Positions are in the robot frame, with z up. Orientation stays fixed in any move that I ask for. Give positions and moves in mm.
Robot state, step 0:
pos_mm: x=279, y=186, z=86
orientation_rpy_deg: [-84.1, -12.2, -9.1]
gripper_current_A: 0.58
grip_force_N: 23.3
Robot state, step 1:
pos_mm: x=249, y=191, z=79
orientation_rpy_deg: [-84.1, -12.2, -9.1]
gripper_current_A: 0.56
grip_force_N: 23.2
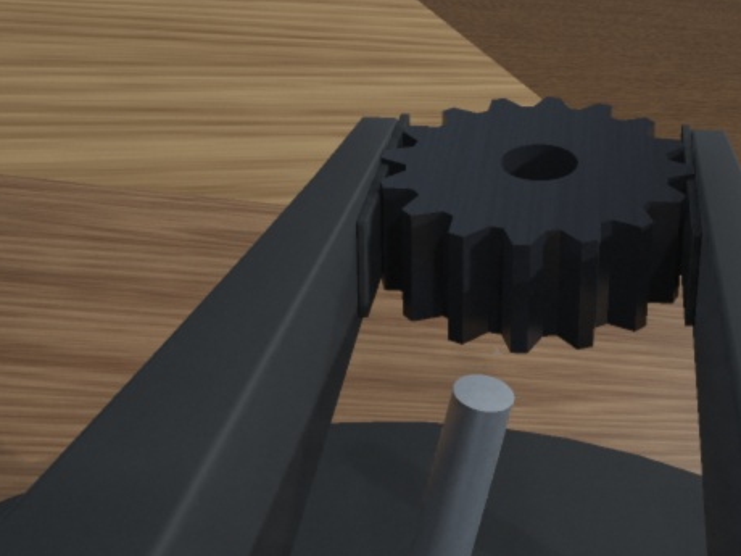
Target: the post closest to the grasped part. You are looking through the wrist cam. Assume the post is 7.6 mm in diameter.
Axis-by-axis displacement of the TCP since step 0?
x=-30, y=5, z=-7

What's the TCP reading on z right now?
79

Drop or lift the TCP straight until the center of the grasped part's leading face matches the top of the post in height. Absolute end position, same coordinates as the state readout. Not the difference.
x=249, y=191, z=58

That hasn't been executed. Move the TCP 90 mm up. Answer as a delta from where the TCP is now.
x=0, y=0, z=90
